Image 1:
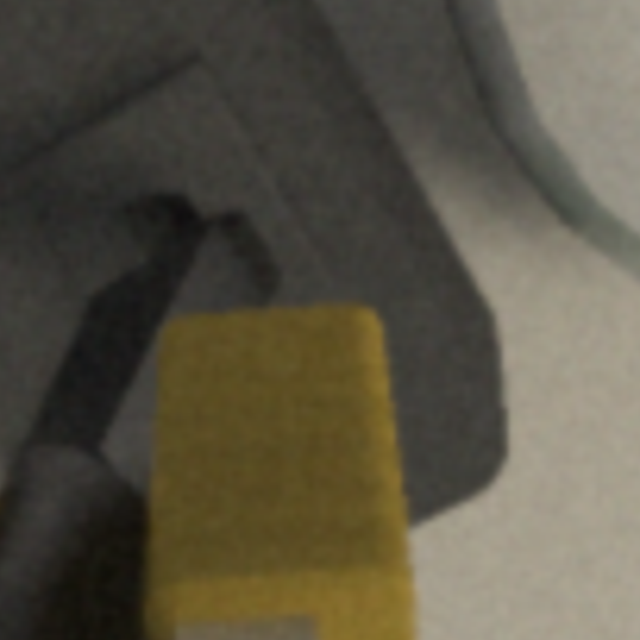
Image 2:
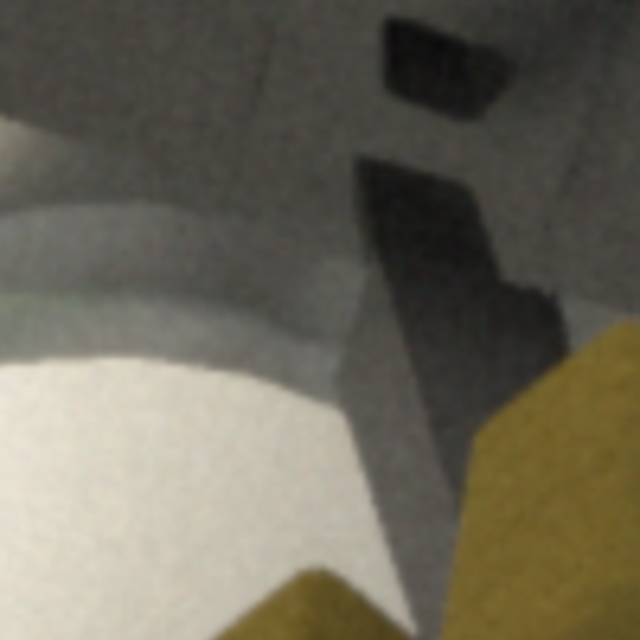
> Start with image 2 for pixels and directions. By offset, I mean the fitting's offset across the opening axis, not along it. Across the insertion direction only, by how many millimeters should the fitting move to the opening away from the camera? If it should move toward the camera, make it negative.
-5 mm
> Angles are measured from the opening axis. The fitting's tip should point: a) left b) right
b
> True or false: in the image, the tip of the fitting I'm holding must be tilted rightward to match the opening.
True
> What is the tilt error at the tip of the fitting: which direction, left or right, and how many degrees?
Left, 5°
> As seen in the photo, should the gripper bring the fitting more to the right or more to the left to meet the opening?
It should bring it more to the right.
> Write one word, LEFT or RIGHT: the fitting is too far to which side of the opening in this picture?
LEFT
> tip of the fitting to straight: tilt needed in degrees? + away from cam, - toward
+2°
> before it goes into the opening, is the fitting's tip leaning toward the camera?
yes
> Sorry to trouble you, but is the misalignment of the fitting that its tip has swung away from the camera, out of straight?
No
